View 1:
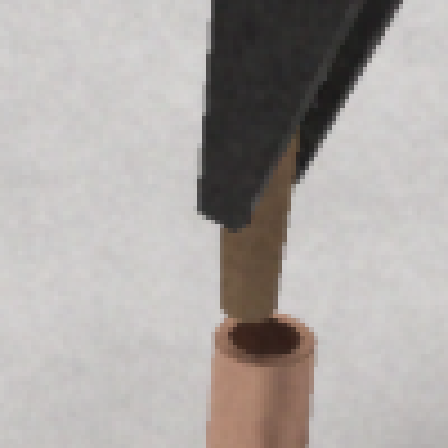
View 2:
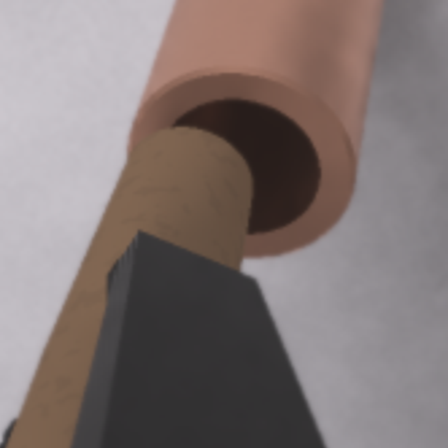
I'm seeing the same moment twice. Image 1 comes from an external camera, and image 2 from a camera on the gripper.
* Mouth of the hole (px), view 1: [265, 337]
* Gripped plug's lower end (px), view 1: [248, 307]
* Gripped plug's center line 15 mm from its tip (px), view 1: [254, 228]
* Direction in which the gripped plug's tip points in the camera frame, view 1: [-0.07, 0.81, 0.58]
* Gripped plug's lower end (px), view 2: [188, 182]
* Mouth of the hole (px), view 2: [239, 167]
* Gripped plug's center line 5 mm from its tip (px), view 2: [176, 222]
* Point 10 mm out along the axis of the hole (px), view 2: [219, 248]
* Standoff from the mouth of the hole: 4.6 mm
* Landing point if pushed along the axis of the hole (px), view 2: [198, 146]
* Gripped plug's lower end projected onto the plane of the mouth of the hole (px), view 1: [246, 331]
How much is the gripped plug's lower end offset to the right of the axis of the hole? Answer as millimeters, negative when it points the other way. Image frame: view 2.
-3.3
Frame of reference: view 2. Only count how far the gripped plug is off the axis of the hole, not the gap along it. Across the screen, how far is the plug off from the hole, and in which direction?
3.3 mm to the left
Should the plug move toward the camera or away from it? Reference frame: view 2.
away
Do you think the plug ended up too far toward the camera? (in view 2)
Yes
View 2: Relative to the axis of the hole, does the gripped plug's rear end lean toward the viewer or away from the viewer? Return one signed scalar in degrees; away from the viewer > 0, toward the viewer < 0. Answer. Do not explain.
0
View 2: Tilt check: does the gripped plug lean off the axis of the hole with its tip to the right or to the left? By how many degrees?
0°
